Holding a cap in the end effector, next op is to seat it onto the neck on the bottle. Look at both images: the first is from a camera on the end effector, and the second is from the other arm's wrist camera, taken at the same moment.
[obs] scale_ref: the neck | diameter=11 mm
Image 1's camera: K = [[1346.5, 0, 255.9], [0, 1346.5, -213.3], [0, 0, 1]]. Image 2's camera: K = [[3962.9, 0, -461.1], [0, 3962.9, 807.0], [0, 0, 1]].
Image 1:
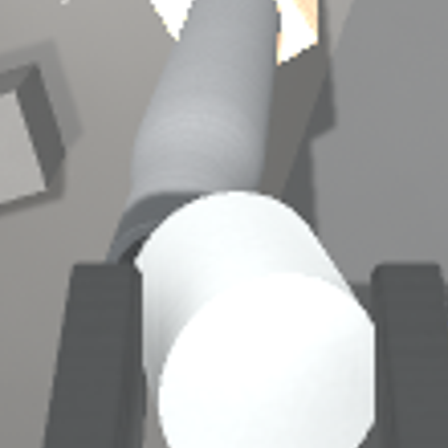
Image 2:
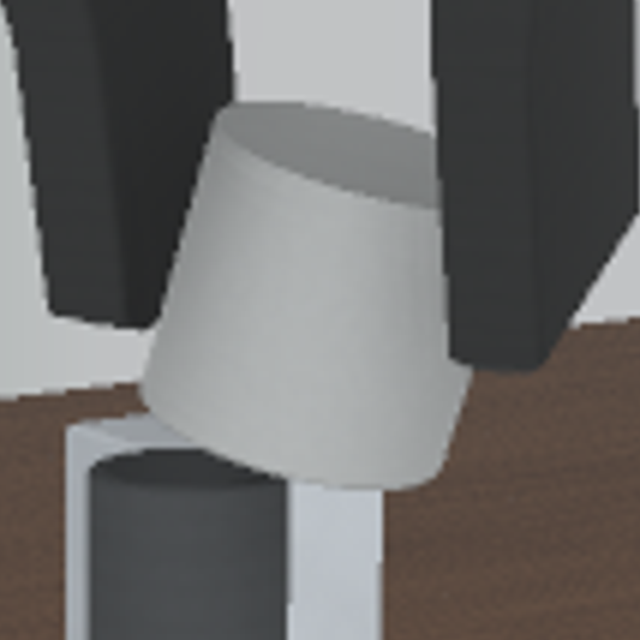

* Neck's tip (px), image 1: [165, 284]
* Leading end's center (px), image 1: [227, 288]
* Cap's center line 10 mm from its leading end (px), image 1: [255, 348]
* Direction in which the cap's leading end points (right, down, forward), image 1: [-0.23, -0.09, 0.97]
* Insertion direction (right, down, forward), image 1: [0.05, -0.08, 1.00]
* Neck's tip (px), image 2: [188, 467]
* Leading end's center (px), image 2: [288, 429]
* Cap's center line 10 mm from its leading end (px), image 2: [341, 255]
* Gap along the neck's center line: 2 mm
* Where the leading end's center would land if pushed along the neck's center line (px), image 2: [288, 471]
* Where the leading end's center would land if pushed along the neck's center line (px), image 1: [229, 275]
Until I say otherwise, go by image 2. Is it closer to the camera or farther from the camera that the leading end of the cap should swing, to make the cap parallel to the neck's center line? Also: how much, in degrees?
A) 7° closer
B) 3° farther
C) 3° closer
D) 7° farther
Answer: A
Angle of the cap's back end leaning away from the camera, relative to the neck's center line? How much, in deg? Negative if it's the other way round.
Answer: -7
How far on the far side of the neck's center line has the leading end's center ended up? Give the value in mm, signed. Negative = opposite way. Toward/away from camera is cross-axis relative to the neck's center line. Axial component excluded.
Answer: -1
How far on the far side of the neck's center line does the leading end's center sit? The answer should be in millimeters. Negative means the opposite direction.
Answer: -1
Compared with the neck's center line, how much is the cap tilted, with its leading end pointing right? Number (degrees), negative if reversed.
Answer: -15
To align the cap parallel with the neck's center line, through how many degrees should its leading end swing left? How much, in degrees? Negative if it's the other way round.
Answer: -15
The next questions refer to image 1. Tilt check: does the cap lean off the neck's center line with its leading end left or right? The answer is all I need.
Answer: Left
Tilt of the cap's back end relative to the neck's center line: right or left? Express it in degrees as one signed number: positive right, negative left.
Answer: 16
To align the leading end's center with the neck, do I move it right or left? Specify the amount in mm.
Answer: 5 mm left
